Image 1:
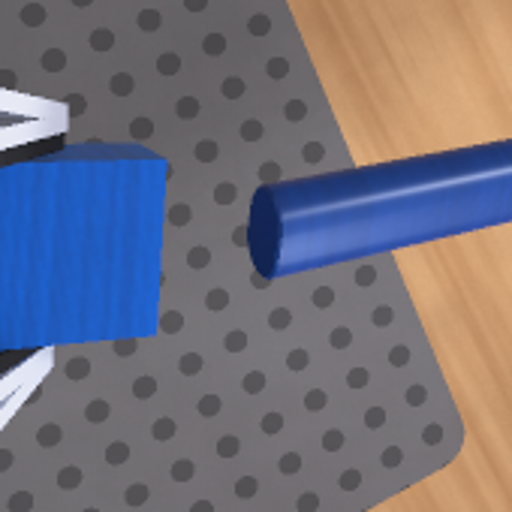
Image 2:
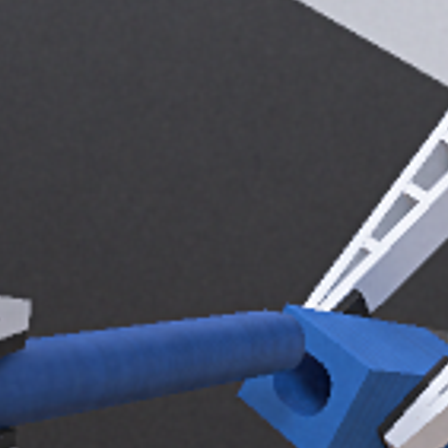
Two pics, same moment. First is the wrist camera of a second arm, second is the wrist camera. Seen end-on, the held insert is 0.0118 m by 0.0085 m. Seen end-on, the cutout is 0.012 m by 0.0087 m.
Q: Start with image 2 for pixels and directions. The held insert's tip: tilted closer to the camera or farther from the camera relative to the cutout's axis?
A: Farther
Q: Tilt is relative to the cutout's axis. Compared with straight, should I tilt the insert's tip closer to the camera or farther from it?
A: Closer to the camera.
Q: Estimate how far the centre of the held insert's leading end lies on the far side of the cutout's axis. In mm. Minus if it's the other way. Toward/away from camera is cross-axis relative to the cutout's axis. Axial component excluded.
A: -3
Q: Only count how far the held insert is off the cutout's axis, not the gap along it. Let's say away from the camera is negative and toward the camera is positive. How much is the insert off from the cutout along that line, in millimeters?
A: +3 mm
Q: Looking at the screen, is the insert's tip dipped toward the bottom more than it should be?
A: No
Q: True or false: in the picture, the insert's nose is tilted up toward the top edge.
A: True
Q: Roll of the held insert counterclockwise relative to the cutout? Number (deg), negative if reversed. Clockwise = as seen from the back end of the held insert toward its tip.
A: 23
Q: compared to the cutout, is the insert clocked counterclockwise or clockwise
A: counterclockwise
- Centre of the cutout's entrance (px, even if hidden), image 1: [146, 233]
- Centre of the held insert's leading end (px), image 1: [262, 232]
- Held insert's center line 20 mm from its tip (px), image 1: [404, 202]
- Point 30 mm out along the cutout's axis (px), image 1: [378, 221]
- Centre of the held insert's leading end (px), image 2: [274, 340]
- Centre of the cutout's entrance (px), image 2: [301, 382]
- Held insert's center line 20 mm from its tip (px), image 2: [181, 355]
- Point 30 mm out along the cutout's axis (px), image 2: [165, 369]
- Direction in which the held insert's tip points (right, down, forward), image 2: [0.46, 0.11, 0.88]
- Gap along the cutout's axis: 12 mm
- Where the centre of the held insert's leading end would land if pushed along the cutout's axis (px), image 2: [324, 347]
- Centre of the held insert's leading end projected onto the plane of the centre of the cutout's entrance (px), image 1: [158, 238]
